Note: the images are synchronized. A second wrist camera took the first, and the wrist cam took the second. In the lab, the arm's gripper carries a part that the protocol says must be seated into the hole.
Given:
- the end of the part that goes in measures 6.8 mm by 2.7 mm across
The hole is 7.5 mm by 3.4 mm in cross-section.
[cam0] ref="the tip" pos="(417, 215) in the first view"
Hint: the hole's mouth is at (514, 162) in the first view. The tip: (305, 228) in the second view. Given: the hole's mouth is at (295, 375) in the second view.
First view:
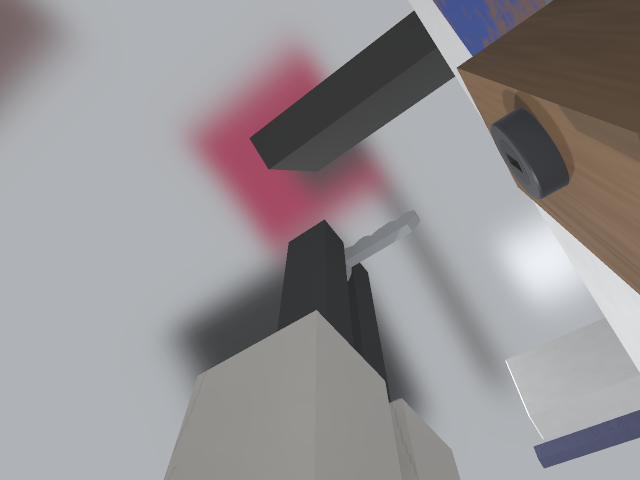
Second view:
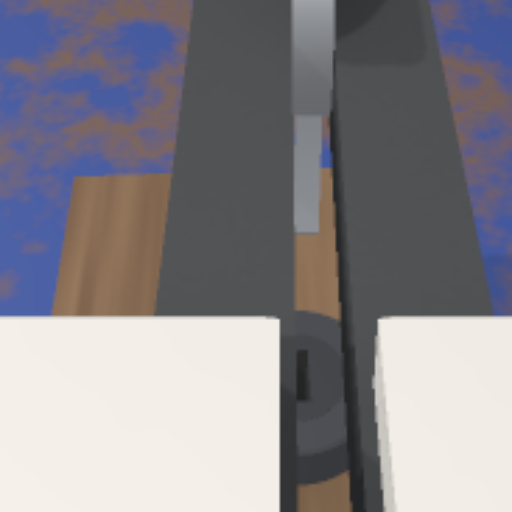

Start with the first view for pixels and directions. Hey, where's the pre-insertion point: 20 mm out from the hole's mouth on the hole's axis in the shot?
(438, 206)
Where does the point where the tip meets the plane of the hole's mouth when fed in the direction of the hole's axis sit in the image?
(512, 159)
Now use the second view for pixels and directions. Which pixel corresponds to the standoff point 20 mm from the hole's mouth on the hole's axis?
(297, 263)
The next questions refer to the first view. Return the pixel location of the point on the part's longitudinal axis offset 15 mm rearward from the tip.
(367, 244)
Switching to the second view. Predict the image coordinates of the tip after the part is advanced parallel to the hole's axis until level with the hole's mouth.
(303, 375)
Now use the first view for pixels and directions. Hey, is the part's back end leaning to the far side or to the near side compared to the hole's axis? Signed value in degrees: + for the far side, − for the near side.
-1
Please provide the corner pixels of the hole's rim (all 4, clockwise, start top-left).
(505, 152), (518, 161), (523, 173), (510, 163)
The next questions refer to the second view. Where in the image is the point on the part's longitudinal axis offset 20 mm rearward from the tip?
(308, 91)
